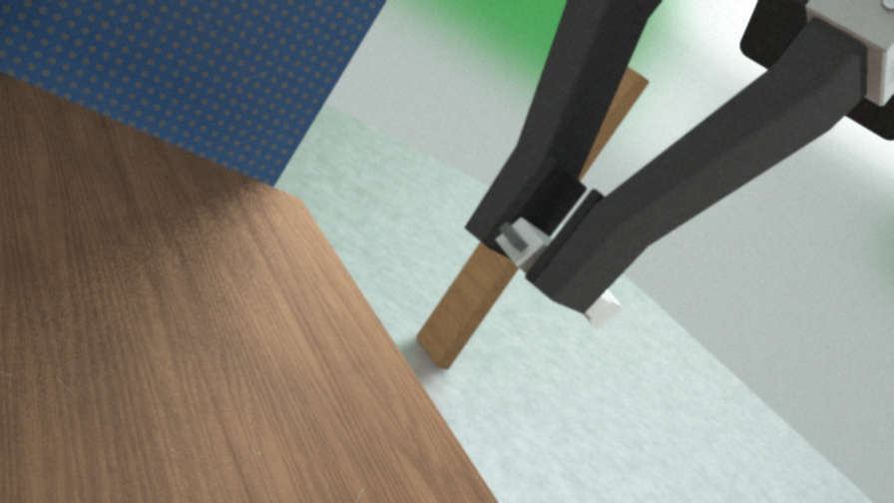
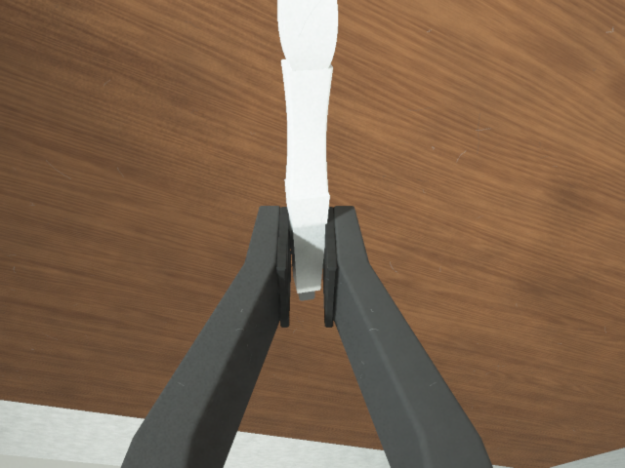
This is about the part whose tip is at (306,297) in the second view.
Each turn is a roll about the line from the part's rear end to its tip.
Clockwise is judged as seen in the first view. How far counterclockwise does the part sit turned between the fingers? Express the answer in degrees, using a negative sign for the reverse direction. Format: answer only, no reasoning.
-11
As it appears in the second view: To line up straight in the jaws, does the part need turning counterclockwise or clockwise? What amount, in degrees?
Clockwise, 11°
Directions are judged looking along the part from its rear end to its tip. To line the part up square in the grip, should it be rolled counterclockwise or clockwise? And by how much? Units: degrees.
Clockwise, 11°
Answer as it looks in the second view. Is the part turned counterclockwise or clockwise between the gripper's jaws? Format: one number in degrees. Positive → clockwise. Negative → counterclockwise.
-11
